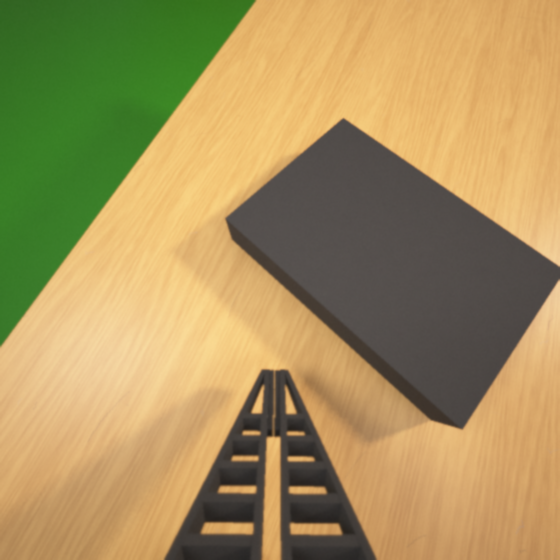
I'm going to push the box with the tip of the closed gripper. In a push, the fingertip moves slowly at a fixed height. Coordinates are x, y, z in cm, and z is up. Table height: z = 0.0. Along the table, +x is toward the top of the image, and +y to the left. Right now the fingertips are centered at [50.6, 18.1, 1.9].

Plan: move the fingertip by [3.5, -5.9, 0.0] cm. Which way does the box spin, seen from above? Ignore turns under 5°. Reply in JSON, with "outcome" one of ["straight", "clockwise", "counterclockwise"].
{"outcome": "counterclockwise"}
